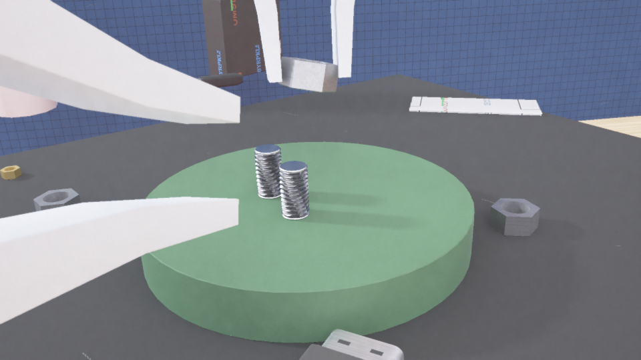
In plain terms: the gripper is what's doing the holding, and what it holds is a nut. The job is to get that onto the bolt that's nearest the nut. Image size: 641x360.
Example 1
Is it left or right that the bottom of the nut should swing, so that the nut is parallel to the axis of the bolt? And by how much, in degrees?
right, 11°
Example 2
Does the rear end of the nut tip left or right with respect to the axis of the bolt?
right
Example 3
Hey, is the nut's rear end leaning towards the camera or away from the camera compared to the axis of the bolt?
away
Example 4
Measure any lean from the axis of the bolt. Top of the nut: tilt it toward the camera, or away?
Toward
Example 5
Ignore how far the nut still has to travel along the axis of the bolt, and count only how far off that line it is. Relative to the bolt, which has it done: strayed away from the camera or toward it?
toward
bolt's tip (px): [293, 165]
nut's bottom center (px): [306, 88]
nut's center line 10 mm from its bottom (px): [310, 61]
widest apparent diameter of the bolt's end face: 28 px
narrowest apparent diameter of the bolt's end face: 11 px
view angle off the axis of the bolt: 68°
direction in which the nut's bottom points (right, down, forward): [-0.15, 0.96, 0.24]
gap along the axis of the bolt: 33.2 mm
